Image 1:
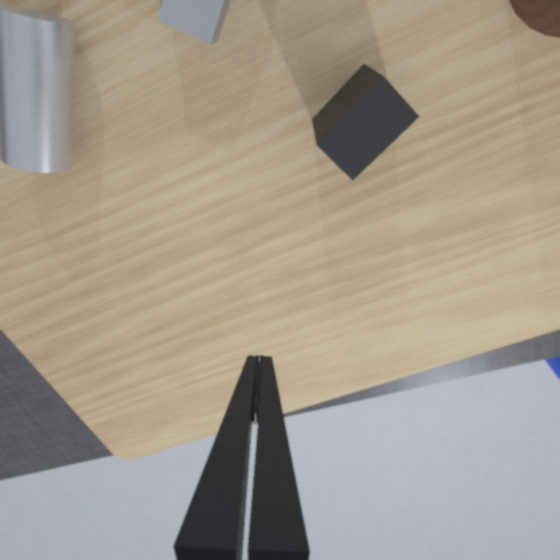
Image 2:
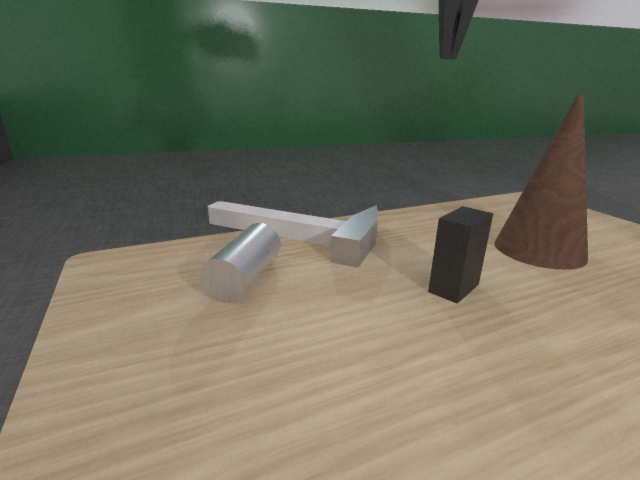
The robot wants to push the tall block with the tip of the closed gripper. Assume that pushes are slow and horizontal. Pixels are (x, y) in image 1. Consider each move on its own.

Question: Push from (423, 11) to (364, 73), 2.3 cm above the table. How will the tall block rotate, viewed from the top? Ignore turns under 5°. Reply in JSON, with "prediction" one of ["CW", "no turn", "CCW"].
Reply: {"prediction": "CCW"}

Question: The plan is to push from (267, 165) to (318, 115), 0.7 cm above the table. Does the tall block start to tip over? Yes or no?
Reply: No
